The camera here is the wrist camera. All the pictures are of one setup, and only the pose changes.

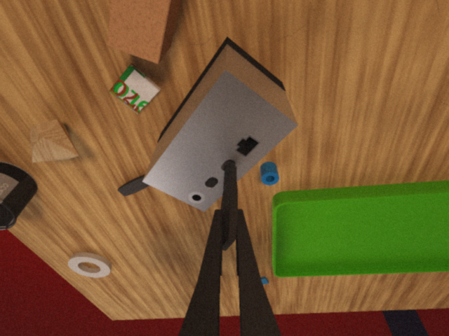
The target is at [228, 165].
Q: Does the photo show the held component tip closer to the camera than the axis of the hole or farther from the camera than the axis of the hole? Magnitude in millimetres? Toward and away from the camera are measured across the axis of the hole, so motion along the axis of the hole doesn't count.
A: Farther, 1.6 mm

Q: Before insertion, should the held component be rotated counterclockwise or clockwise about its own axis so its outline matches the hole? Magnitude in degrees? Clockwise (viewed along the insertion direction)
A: Clockwise, 12°

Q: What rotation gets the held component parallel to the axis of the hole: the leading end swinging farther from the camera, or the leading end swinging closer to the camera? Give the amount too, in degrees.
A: Farther, 2°

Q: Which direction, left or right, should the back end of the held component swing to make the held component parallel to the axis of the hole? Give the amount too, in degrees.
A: Right, 2°
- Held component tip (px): [230, 169]
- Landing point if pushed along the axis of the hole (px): [230, 167]
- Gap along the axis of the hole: 1.9 mm

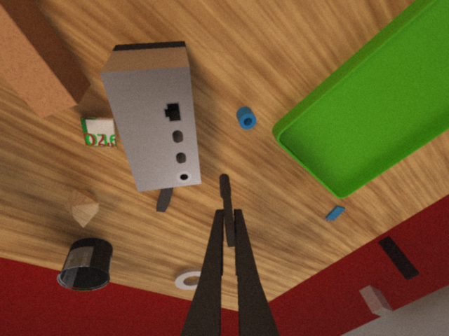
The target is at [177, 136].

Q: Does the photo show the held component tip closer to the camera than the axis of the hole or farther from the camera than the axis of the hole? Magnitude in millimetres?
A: Farther, 16.9 mm

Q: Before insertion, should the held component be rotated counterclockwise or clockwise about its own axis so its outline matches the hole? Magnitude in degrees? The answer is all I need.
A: 0°

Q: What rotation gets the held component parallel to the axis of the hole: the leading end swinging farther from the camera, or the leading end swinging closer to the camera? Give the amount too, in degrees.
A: Closer, 11°

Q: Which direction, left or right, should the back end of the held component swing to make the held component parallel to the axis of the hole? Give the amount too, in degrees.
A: Right, 5°
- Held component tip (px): [224, 179]
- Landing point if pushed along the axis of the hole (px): [216, 150]
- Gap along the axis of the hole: 33.1 mm

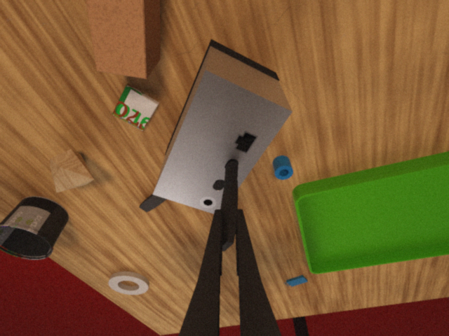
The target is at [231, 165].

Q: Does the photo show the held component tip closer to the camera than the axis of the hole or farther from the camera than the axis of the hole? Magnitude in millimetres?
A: Farther, 0.1 mm

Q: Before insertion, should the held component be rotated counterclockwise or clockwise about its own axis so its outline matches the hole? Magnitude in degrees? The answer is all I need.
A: 0°

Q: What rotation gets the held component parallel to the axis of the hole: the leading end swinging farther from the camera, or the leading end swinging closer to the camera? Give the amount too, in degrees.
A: Farther, 8°

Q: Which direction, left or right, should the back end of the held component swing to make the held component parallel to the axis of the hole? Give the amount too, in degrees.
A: Right, 4°
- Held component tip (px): [231, 166]
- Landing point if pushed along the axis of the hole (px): [231, 165]
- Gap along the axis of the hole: 0.9 mm

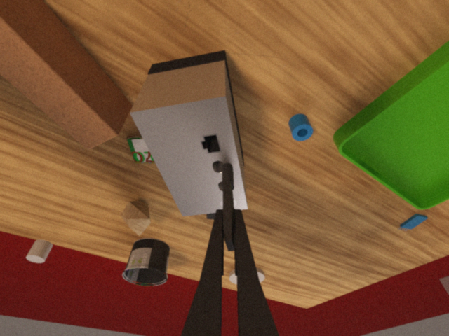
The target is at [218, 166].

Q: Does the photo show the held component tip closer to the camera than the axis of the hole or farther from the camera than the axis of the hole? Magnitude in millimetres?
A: Farther, 0.7 mm

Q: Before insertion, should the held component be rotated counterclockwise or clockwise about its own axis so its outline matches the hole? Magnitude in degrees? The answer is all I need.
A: 0°

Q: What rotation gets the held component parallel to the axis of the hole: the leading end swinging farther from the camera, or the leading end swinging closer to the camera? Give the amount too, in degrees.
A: 0°

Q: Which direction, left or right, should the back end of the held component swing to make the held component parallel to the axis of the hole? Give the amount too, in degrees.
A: 0°
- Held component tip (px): [227, 168]
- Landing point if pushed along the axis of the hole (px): [227, 167]
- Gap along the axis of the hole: 0.4 mm

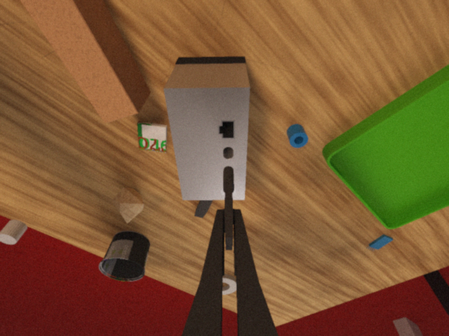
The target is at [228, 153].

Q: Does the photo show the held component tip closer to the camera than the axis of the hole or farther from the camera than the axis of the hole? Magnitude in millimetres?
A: 0.0 mm

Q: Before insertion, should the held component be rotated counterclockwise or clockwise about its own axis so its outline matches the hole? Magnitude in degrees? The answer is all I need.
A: 0°

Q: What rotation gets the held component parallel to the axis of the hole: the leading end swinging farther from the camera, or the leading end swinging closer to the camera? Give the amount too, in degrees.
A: 0°

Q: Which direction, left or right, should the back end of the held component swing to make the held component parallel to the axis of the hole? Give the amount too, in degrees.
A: 0°
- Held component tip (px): [228, 171]
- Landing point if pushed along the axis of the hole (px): [228, 153]
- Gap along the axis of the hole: 20.3 mm
